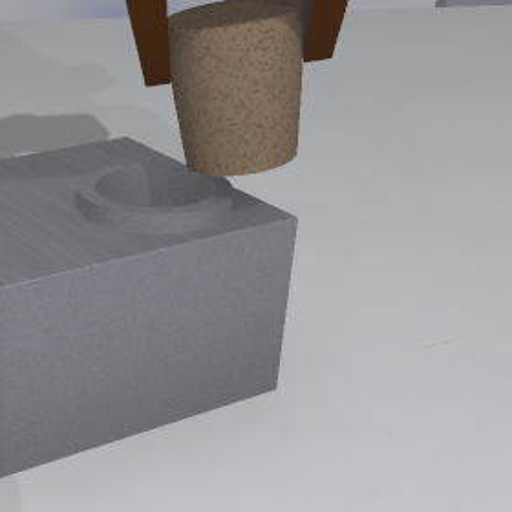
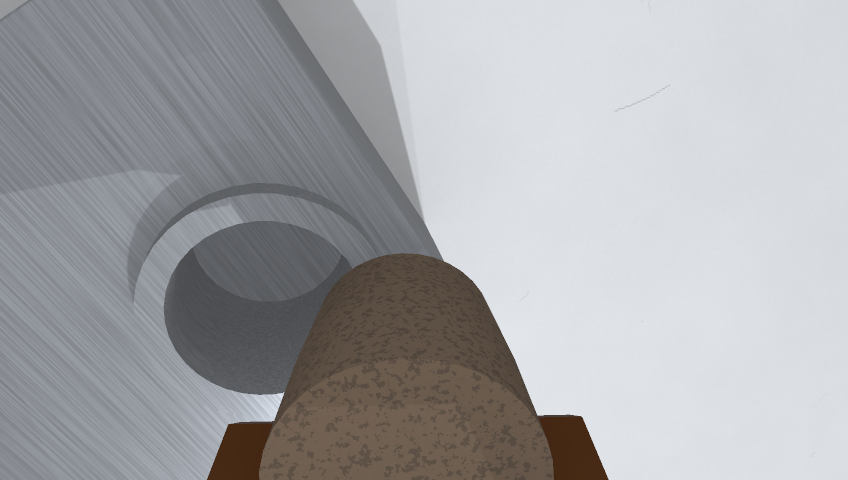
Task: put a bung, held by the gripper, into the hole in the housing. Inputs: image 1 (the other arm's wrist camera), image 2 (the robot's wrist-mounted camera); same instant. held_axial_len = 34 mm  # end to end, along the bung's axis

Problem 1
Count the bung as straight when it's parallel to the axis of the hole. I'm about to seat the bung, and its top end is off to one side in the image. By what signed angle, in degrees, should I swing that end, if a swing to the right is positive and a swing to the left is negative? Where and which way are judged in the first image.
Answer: 8°

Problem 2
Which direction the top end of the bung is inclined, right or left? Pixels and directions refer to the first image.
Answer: It is inclined to the left.

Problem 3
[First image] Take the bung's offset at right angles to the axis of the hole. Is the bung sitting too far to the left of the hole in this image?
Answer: No

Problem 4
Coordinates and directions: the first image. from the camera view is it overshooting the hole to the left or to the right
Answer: to the right
